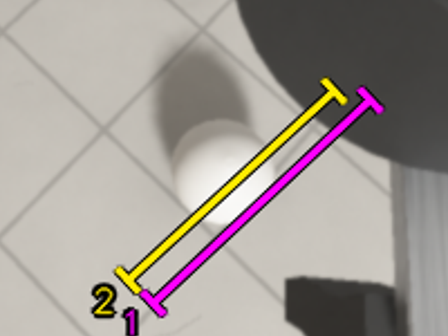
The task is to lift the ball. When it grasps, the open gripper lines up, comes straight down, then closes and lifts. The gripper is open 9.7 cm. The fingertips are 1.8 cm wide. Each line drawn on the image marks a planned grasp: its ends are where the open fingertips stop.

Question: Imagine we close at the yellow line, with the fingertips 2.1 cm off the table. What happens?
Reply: It's held firmly, and lifts cleanly.
